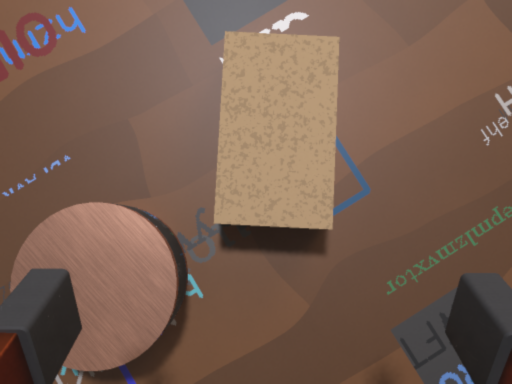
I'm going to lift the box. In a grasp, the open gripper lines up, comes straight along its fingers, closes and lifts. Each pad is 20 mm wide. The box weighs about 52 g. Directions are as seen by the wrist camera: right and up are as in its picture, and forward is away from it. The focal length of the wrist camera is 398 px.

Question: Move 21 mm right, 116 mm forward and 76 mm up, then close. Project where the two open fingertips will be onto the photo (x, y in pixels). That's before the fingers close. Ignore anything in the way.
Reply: [201, 116] and [389, 118]

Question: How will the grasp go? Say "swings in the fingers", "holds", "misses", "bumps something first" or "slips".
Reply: holds

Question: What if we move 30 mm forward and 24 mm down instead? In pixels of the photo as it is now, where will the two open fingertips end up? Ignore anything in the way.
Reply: [113, 343] and [411, 346]

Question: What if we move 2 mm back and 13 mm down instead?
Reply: [72, 347] and [455, 351]

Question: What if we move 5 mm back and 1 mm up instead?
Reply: [69, 299] and [459, 303]

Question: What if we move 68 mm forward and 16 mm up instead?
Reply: [142, 225] and [379, 228]
